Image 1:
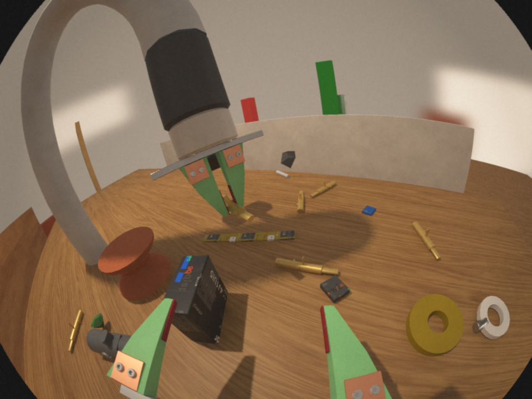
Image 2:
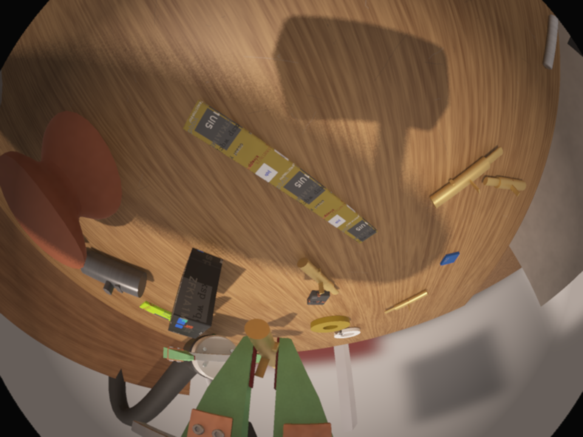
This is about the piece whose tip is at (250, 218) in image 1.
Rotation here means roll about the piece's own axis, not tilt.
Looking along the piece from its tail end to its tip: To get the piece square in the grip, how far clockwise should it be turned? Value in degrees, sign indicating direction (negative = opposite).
-14

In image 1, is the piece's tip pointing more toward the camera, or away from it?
toward

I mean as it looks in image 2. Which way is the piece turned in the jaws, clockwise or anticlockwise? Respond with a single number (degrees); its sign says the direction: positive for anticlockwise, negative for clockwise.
-14
